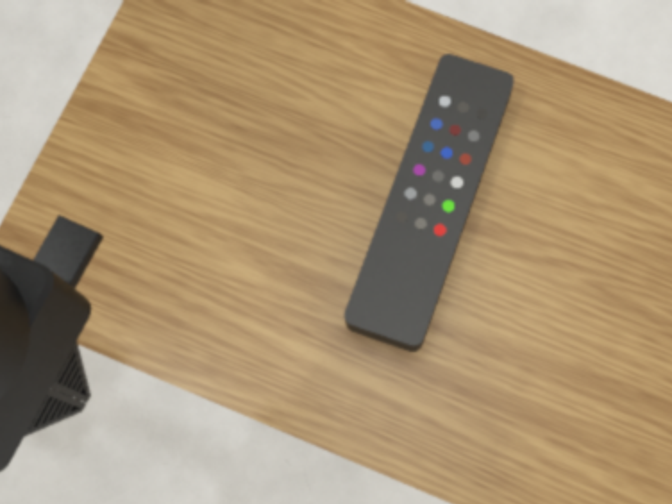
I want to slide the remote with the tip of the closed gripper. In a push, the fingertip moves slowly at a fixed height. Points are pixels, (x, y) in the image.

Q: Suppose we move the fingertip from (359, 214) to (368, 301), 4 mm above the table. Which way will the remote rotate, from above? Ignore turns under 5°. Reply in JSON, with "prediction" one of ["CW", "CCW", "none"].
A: {"prediction": "CCW"}

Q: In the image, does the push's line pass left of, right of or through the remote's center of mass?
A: Left of it

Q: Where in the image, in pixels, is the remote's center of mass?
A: (431, 200)

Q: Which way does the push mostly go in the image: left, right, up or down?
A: down
